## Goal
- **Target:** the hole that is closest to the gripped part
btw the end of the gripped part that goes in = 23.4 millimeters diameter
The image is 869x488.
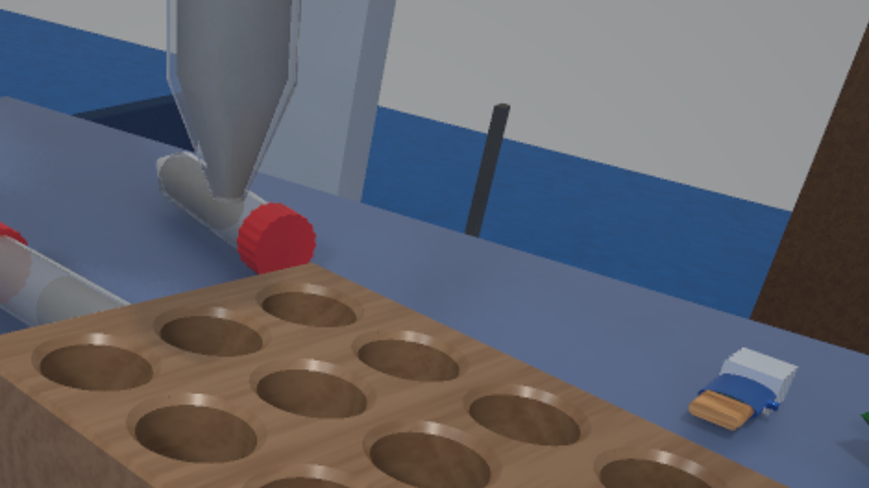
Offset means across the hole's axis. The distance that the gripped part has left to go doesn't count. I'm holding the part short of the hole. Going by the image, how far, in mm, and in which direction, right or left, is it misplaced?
1.5 mm, right
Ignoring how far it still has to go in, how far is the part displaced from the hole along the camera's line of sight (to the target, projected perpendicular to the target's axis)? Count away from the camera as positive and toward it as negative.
+11.1 mm
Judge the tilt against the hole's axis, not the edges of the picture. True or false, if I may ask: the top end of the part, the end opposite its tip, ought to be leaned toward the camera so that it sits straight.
True
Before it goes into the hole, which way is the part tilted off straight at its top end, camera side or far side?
Far side
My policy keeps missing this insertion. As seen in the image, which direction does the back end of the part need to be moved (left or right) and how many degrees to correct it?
Right, 5 degrees
